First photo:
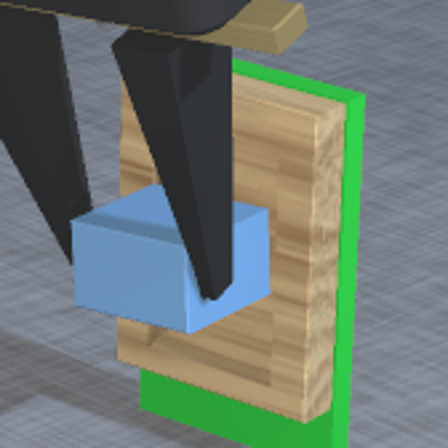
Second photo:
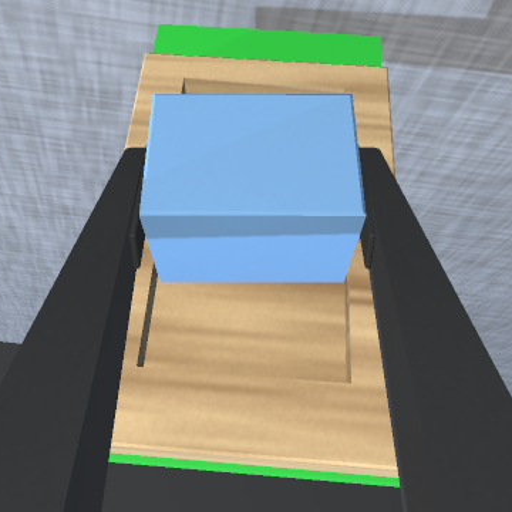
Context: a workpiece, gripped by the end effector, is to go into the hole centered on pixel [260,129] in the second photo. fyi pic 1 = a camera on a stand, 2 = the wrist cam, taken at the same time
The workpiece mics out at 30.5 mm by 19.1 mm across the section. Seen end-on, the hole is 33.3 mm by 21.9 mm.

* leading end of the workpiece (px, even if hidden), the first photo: (212, 237)
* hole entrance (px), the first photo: (209, 320)
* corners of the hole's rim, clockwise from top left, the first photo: (150, 254), (273, 293), (270, 387), (148, 347)
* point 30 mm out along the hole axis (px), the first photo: (124, 364)
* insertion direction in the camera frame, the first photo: [0.56, -0.31, 0.77]
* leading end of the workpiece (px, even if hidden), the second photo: (252, 227)
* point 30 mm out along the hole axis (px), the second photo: (262, 37)
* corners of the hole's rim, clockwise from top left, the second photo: (183, 77), (344, 87), (347, 188), (167, 176)
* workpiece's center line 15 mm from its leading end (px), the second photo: (252, 191)
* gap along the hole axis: 0.2 mm
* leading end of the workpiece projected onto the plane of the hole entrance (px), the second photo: (252, 227)
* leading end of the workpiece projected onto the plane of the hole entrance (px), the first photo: (213, 237)

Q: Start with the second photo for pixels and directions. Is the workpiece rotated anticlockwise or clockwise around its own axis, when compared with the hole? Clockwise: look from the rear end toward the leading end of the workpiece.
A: anticlockwise

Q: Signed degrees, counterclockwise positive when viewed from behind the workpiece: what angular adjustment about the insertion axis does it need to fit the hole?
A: -4.1

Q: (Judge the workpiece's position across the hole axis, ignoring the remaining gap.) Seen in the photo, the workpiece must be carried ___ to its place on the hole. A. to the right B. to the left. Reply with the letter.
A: A

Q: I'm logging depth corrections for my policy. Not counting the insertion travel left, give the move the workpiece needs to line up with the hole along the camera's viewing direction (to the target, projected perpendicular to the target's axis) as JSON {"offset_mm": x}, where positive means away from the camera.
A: {"offset_mm": 19.4}

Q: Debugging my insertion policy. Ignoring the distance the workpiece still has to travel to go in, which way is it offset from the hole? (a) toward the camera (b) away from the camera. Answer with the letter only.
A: a
